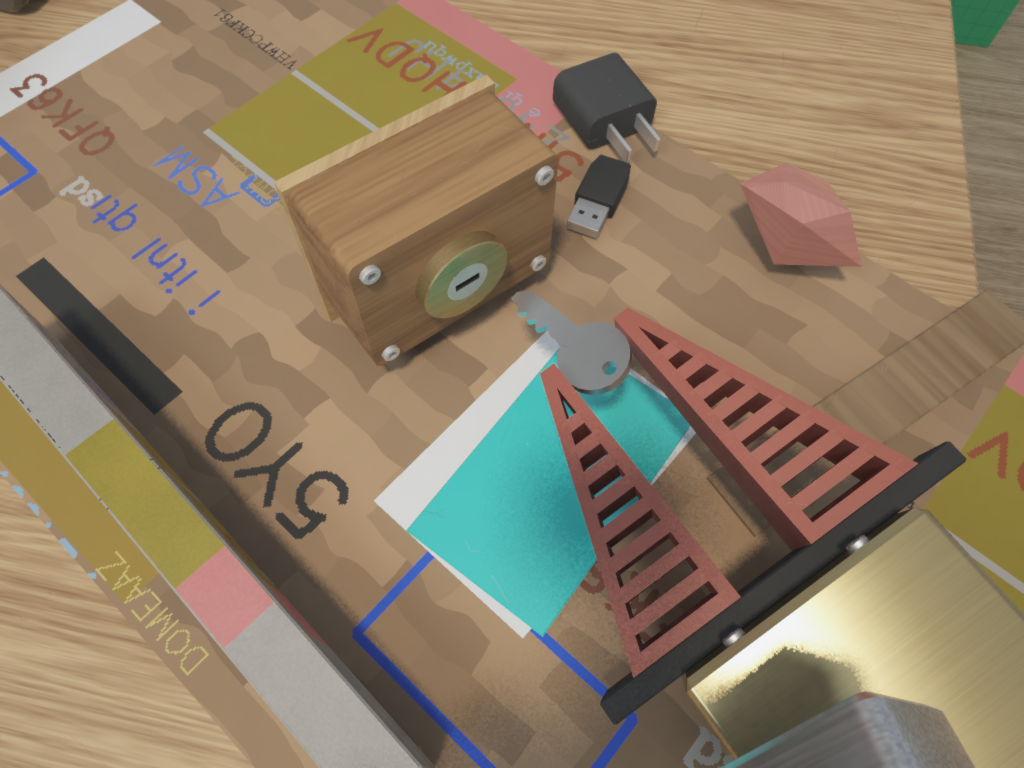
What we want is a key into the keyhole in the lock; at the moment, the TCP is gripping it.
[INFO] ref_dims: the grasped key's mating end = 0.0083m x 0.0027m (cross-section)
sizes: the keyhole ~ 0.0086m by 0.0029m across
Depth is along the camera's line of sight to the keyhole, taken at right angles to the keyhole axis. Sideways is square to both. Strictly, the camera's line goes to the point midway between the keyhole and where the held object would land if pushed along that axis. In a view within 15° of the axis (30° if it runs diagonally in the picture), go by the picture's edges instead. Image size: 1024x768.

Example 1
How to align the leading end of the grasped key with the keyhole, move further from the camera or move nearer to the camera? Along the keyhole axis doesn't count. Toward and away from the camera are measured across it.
nearer
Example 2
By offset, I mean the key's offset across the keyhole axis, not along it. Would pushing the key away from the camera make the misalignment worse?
Yes
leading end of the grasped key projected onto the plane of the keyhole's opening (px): (492, 271)
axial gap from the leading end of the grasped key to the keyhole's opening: 12 mm
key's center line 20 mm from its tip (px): (563, 334)
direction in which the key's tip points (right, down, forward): [-0.67, -0.58, 0.47]
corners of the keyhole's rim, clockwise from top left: (455, 286), (479, 272), (479, 277), (455, 292)
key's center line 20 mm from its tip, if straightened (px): (557, 344)
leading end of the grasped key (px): (515, 297)
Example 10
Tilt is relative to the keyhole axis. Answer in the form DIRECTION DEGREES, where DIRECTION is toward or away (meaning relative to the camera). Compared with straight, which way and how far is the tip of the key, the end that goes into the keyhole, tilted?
away 6.2
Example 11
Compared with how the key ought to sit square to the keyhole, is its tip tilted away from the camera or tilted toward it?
Away from the camera
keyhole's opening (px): (467, 282)
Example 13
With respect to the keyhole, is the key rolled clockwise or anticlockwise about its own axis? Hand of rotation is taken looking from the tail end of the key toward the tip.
anticlockwise
